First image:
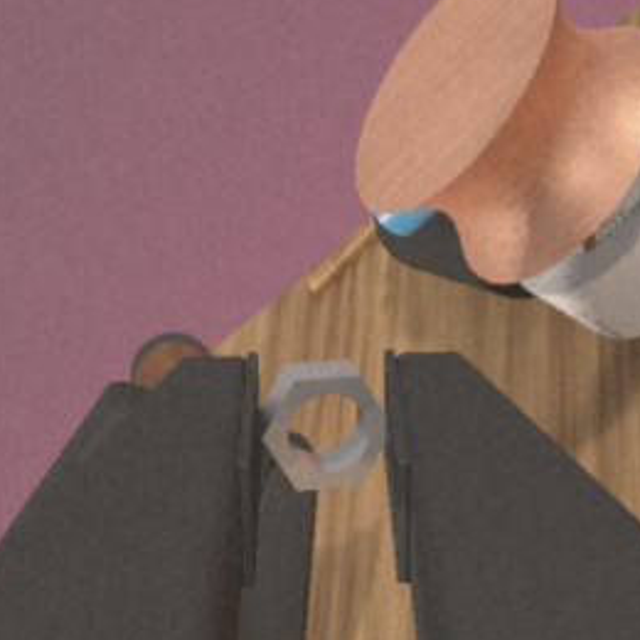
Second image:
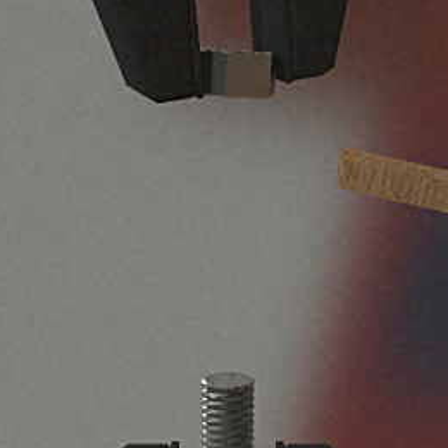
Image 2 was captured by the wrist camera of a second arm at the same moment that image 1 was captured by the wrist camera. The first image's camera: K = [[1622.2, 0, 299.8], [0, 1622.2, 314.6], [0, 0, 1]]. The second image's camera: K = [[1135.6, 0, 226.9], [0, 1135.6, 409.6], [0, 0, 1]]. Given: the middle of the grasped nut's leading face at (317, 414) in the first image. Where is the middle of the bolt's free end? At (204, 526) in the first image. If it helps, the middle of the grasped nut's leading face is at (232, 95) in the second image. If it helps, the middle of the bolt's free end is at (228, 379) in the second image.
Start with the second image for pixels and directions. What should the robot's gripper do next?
Swing the grasped nut's back end 2.3° left, pivoting on its leading end. Shift the grasped nut 22.4 mm to the near side. Then slide it straight on.
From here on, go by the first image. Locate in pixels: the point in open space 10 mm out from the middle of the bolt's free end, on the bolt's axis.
(212, 562)
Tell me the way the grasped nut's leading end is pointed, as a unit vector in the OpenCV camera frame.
[-0.17, -0.25, 0.95]
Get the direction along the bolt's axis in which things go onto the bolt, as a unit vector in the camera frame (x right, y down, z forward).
[-0.13, -0.24, 0.96]
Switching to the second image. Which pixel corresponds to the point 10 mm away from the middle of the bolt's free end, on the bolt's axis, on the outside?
(228, 290)
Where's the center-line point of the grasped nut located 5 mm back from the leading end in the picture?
(234, 52)
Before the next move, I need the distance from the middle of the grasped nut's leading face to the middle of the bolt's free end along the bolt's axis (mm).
29.0 mm
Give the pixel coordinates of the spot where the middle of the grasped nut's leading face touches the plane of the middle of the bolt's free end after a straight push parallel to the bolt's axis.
(231, 328)
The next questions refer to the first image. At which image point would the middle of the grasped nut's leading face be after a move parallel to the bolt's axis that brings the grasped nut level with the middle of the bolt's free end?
(277, 331)
